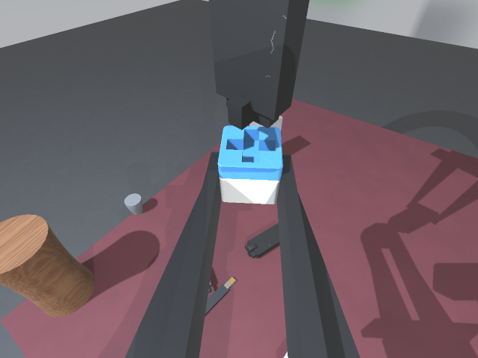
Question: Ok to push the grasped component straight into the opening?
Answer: Not yet. Turn the grasped component 36° counterclockwise, as seen from its rear end. Then slide it straight in.
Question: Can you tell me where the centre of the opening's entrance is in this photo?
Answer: (251, 144)
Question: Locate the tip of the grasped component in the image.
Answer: (251, 114)
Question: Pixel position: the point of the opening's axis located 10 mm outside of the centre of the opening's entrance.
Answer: (251, 124)
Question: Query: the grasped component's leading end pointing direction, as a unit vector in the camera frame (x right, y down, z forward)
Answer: [0.00, 0.64, 0.77]
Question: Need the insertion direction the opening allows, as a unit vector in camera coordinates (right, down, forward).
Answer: [0.01, 0.65, 0.76]
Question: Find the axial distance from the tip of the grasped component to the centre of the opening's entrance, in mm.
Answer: 14.1
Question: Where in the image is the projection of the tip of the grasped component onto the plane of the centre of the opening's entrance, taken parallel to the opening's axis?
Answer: (250, 144)
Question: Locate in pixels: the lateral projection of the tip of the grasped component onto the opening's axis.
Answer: (252, 114)
